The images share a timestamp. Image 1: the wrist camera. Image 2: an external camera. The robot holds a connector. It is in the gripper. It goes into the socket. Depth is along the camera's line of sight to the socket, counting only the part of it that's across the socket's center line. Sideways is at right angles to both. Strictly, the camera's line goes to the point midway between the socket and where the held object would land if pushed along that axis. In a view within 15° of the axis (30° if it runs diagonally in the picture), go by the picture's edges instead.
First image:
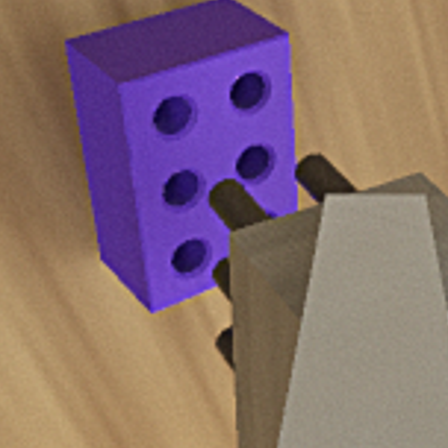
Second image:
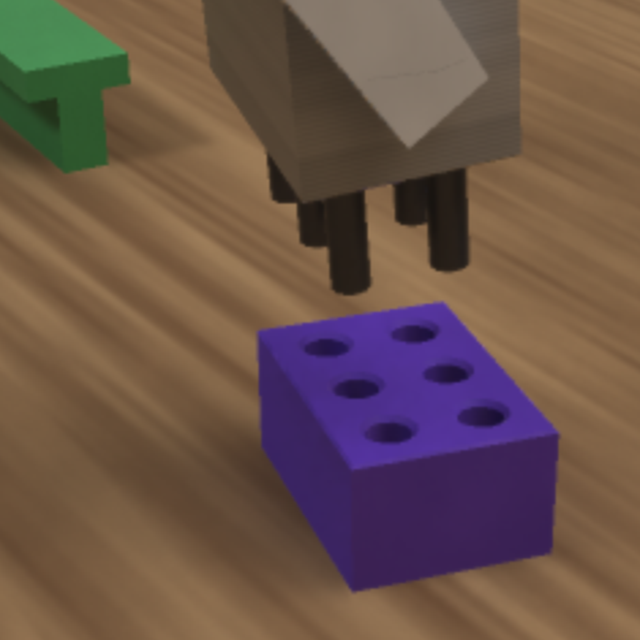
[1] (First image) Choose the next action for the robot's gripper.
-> Tilt the connector's tail end 6° up in the image, pivoting on its leading end. Shift the connector 3.8 mm up in the image and 2.5 mm away from the camera. Then guide it straight in.

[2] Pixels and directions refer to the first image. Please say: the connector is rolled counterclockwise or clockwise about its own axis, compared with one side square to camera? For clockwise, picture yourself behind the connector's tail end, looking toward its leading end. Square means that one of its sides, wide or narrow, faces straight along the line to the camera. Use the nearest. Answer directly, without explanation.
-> clockwise
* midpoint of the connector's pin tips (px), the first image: [270, 256]
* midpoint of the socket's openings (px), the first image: [220, 177]
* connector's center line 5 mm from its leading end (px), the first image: [287, 277]
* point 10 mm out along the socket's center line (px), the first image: [256, 207]
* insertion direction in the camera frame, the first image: [-0.60, -0.42, 0.69]
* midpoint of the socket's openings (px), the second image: [401, 377]
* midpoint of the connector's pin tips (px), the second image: [367, 227]
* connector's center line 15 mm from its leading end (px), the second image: [358, 109]
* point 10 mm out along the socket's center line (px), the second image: [401, 304]
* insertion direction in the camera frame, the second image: [0.00, 0.80, 0.60]
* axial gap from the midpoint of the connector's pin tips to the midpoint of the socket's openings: 20.9 mm
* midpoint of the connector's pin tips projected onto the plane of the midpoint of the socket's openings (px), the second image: [367, 383]
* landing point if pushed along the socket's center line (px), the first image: [192, 188]
